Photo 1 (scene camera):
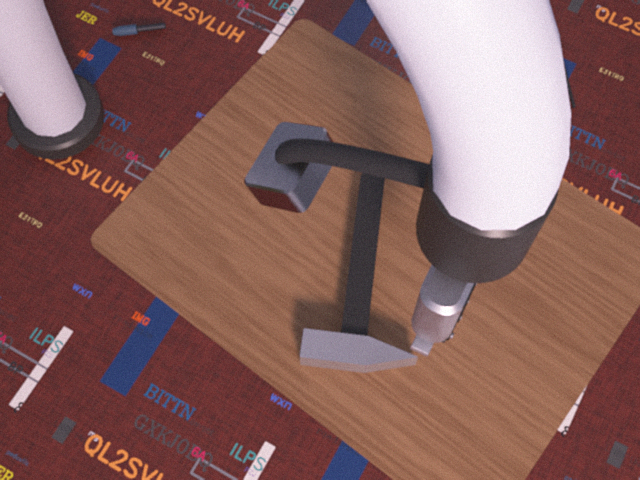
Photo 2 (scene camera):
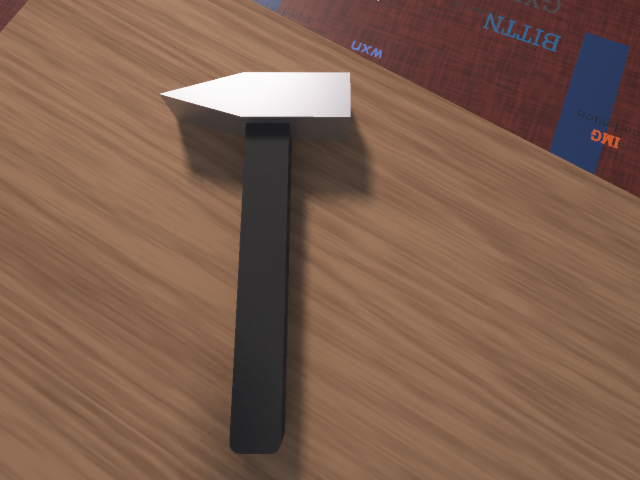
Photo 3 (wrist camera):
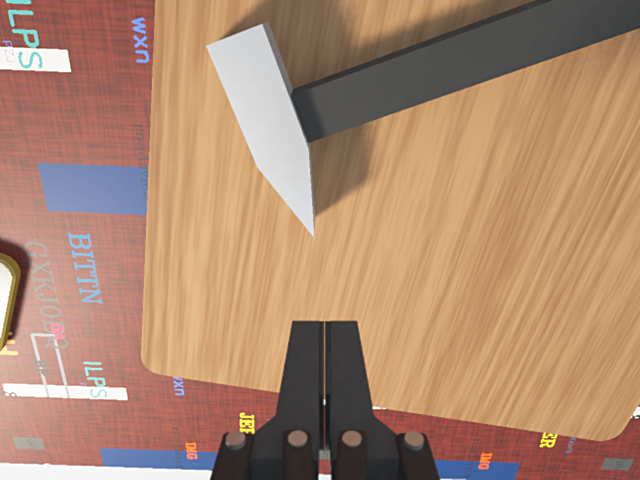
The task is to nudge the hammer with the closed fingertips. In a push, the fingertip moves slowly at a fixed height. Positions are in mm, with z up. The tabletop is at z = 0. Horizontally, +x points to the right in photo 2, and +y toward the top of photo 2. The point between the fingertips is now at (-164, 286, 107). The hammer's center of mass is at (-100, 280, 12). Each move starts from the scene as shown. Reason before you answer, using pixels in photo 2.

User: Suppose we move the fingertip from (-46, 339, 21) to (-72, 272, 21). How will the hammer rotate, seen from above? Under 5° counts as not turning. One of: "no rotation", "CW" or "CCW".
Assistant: Center of mass: (275, 122)
Path: (373, 17) to (326, 127)
Looking along the push, its line passes 29 mm left of the center of mass.
Pushing on the left turns it clockwise.
Answer: CW

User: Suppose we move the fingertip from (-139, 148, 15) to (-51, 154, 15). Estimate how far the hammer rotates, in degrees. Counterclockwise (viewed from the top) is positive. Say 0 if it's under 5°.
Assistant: Center of mass: (275, 122)
Path: (185, 378) to (373, 365)
Looking along the push, its line passes 129 mm right of the center of mass.
Pushing on the right turns it counterclockwise.
Answer: 32

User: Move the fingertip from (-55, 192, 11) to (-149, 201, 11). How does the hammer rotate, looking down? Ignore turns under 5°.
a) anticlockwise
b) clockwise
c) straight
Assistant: Center of mass: (275, 122)
Path: (361, 285) to (175, 268)
Looking along the push, its line passes 84 mm left of the center of mass.
Pushing on the left turns it clockwise.
Answer: b

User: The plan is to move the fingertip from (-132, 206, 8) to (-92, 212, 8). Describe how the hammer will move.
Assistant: Center of mass: (275, 122)
Path: (211, 259) to (289, 247)
Looking along the push, its line passes 69 mm right of the center of mass.
Pushing on the right turns it counterclockwise.
Answer: It slides, and turns counterclockwise by about 25° (seen from above).

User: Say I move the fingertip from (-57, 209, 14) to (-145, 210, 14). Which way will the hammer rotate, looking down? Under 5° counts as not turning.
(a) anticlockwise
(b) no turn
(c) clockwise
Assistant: Center of mass: (275, 122)
Path: (356, 250) to (181, 249)
Looking along the push, its line passes 71 mm left of the center of mass.
Pushing on the left turns it clockwise.
Answer: c
